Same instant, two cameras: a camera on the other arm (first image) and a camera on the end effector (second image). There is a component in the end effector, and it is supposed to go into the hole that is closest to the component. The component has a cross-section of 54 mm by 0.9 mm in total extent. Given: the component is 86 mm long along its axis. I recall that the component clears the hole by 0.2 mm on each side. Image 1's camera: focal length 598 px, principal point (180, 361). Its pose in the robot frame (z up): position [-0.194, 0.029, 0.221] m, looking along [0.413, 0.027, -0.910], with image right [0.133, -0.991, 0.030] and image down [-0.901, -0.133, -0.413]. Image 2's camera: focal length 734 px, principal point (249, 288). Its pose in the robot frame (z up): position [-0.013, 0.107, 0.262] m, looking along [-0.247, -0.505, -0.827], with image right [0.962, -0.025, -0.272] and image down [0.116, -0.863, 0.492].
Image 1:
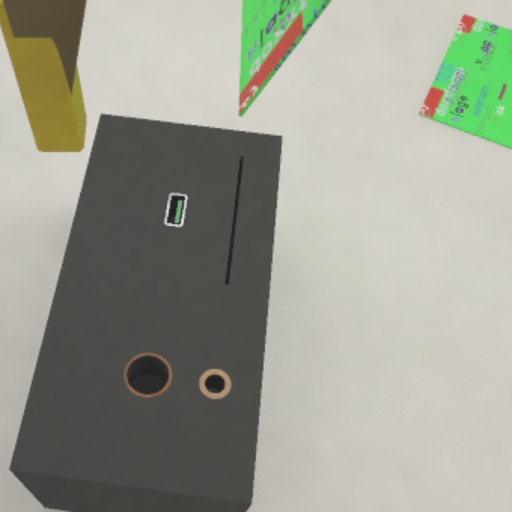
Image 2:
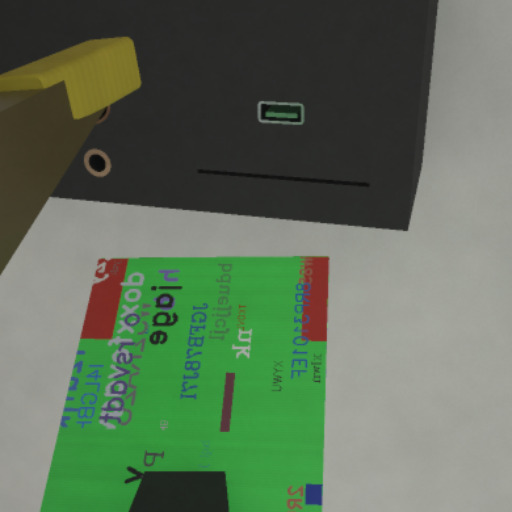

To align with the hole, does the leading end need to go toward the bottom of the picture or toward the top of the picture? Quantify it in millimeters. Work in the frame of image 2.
5.6 mm down

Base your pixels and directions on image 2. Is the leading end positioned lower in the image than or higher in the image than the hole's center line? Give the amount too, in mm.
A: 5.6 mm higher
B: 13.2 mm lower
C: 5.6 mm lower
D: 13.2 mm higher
A

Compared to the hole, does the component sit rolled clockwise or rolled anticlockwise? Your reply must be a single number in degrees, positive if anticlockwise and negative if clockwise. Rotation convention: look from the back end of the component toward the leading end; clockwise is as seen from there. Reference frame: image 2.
1

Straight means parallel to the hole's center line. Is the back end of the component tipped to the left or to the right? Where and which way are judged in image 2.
right

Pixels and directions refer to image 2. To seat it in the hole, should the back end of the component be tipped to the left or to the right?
left

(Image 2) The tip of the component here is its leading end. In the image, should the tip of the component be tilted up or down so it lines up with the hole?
down

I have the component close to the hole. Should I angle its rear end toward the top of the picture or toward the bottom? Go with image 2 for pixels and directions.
Top
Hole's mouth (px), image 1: (234, 217)
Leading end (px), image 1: (241, 47)
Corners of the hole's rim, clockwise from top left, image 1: (240, 158), (243, 159), (229, 282), (225, 281)
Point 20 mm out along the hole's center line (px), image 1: (242, 176)
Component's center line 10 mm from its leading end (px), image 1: (266, 11)
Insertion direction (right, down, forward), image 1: [-0.03, 0.41, 0.91]
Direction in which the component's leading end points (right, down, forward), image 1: [-0.50, 0.44, 0.75]
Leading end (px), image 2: (211, 257)
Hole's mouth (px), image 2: (281, 177)
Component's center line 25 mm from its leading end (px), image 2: (198, 354)
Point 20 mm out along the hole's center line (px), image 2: (264, 203)
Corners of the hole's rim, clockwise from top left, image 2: (200, 169), (366, 182), (366, 186), (200, 173)
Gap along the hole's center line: 64.7 mm
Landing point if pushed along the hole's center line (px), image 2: (278, 160)
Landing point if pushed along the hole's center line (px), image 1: (218, 216)

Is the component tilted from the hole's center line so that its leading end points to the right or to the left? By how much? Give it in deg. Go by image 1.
27° left

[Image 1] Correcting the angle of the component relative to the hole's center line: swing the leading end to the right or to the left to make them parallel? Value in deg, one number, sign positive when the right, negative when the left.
27
